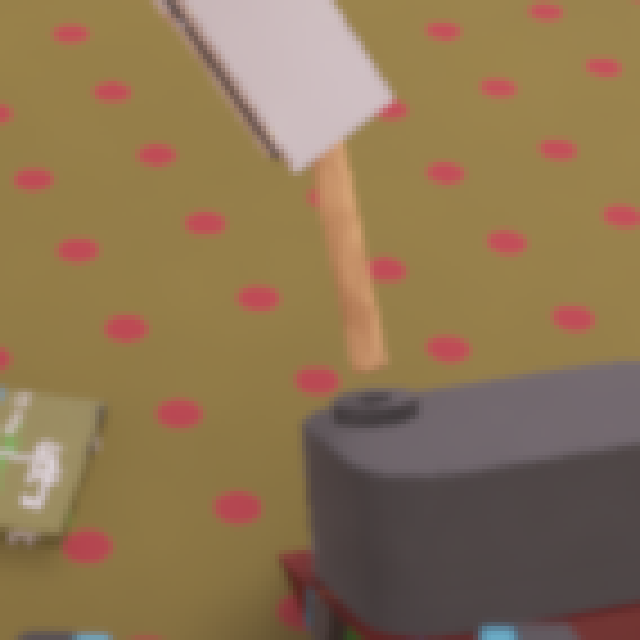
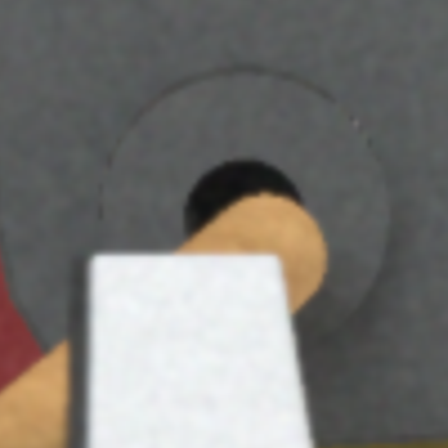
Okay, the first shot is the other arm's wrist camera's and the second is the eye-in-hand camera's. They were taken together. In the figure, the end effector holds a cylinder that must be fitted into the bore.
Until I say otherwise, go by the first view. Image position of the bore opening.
(374,397)
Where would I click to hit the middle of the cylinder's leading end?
(370,370)
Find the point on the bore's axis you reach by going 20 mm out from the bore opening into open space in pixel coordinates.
(365,273)
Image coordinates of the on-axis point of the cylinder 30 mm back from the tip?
(332,182)
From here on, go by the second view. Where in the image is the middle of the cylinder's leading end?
(270,252)
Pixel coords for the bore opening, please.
(244,219)
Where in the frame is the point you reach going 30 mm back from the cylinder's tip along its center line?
(74,425)
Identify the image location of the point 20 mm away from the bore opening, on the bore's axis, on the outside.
(257,300)
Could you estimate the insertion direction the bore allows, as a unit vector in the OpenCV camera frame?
[0.00, -0.28, 0.96]
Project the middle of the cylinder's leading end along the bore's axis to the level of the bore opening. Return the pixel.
(267,234)
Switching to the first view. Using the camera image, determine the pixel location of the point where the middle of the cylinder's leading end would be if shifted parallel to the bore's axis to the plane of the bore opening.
(372,399)
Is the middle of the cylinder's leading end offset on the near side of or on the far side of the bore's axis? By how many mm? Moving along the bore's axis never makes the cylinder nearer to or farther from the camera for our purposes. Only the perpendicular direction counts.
Near side, 1.2 mm
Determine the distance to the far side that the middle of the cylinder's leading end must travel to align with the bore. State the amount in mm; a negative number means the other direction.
+1.2
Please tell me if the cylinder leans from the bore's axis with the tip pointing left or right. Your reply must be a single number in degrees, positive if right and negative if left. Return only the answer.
+7
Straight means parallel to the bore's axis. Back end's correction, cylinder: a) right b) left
a
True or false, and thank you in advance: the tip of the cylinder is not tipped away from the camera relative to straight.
True
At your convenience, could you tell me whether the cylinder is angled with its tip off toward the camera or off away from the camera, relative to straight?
Toward
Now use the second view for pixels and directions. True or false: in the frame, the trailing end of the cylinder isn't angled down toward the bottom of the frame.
False
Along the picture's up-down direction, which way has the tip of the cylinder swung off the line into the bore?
Upward
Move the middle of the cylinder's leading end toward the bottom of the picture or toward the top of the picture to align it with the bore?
Up
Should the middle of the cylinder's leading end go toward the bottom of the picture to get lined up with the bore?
No
